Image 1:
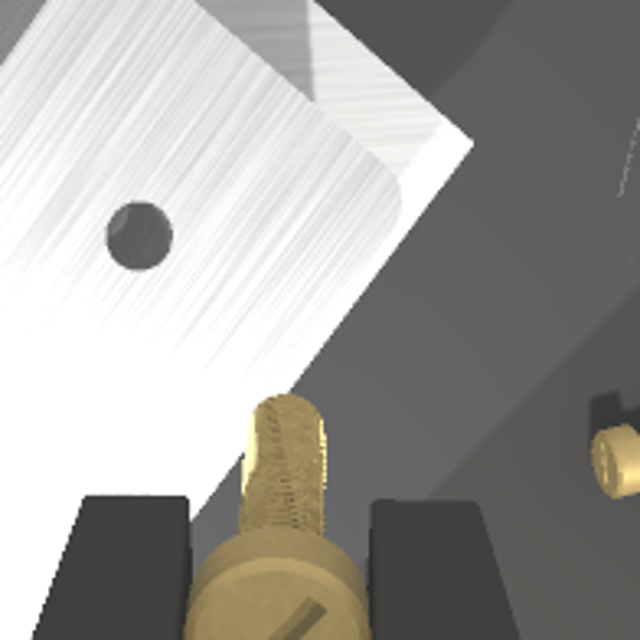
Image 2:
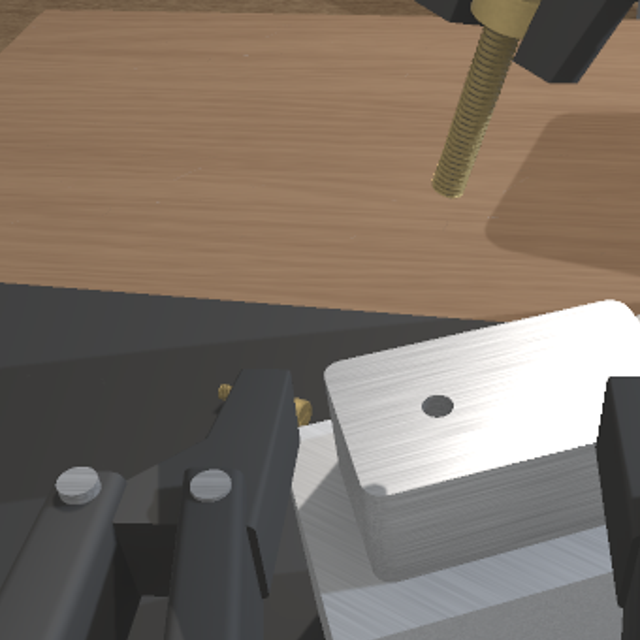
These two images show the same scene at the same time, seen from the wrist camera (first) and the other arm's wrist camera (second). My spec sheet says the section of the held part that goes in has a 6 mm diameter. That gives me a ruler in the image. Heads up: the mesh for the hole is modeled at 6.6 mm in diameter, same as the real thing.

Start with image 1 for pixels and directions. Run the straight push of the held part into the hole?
No. Tilt the held part's back end 16.5° to the right and 8.0° toward the top of the picture, pivoting on its tip. Shift the held part 1.9 mm to the left and 8.3 mm toward the top of the picture. Then slide it straight in.
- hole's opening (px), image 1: (139, 236)
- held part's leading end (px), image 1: (285, 428)
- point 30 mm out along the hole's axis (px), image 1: (214, 288)
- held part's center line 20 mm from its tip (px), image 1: (281, 538)
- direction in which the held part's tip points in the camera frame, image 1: [0.03, -0.48, 0.88]
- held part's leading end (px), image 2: (447, 188)
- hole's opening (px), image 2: (437, 406)
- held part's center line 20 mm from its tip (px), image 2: (484, 83)
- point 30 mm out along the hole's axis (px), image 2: (432, 286)
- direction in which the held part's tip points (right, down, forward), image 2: [-0.28, 0.62, 0.73]
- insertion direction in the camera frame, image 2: [0.03, 0.68, 0.73]
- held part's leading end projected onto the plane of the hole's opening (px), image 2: (452, 379)
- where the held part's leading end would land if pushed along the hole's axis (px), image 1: (160, 322)
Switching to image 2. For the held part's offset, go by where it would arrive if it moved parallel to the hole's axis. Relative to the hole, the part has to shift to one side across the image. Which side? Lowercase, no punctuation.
left
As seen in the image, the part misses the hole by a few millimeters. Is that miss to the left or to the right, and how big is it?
To the right, 3.2 mm
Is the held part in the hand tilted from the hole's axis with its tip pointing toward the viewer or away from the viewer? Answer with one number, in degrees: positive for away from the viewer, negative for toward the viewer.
2.9
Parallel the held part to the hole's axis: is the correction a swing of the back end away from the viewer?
yes
